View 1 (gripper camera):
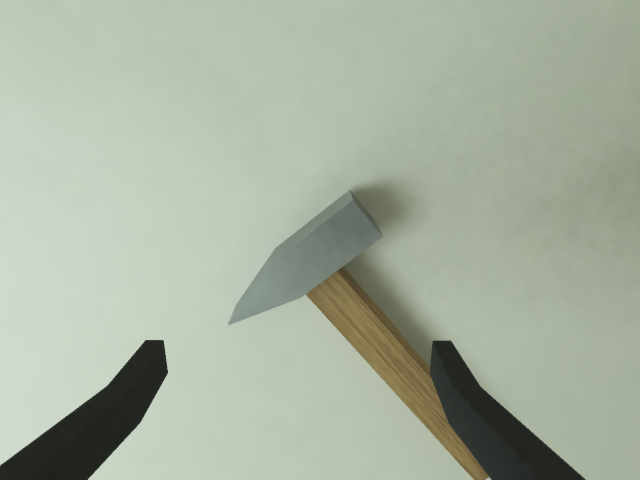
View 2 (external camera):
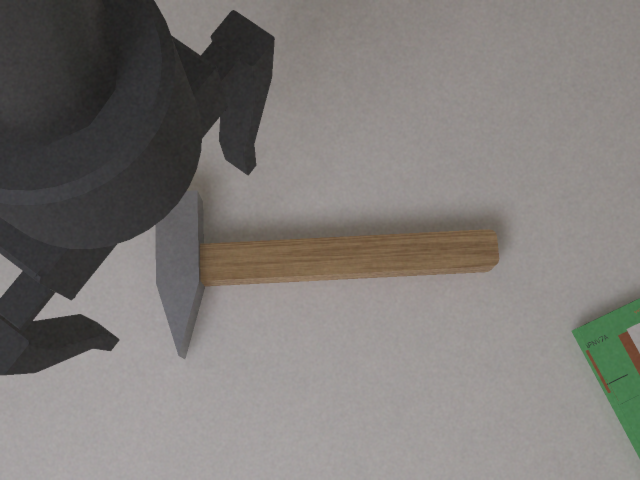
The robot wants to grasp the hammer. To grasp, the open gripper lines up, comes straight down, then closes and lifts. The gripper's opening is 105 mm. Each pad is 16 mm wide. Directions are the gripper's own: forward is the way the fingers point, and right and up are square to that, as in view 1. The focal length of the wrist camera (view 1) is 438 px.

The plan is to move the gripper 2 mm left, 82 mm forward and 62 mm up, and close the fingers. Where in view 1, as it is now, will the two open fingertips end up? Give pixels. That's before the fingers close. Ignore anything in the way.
[202, 167] and [400, 167]

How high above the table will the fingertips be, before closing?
9 mm

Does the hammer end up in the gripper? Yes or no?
No
